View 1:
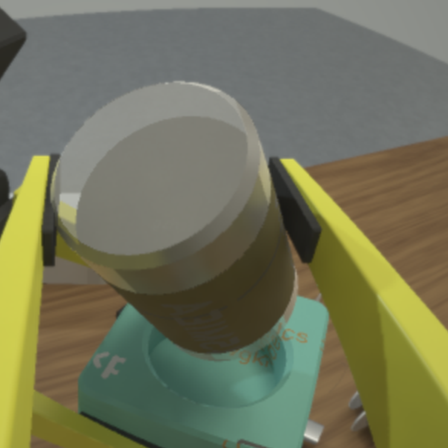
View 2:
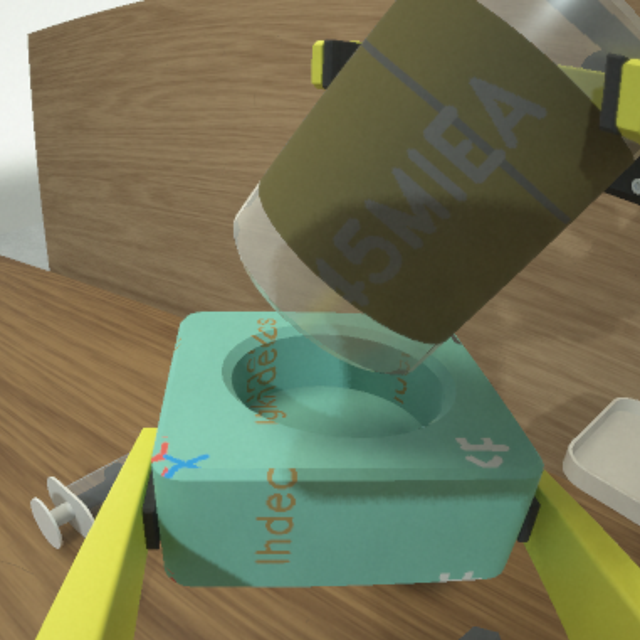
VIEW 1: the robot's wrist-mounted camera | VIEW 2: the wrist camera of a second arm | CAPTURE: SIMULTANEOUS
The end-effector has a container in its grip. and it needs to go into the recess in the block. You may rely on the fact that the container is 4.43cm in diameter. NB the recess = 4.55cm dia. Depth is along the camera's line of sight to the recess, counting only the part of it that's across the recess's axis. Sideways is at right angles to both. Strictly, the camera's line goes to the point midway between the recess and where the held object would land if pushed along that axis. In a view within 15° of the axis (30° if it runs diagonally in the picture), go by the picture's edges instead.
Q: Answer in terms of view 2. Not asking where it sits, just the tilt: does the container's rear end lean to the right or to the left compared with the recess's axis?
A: Right
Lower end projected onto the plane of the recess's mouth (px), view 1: [215, 334]
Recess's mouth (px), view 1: [219, 345]
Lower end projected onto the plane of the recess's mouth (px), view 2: [321, 376]

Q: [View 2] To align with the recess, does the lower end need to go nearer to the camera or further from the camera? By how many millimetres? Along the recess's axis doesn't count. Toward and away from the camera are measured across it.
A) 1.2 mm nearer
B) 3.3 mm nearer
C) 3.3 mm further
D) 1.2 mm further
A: C

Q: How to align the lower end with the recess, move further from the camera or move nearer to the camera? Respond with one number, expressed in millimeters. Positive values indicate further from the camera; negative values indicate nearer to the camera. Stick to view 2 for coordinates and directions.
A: 3.3
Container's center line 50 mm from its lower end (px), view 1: [176, 211]
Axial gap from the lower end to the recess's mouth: 18.9 mm
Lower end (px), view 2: [328, 289]
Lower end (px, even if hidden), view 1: [225, 292]
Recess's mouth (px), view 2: [340, 370]

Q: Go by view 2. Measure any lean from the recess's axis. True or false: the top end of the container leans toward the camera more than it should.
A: True

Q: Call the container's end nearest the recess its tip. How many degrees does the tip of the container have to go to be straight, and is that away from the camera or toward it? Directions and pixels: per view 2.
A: 9.6°, toward the camera
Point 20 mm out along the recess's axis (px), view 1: [230, 300]
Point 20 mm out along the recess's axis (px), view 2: [348, 280]
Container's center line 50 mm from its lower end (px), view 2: [507, 87]
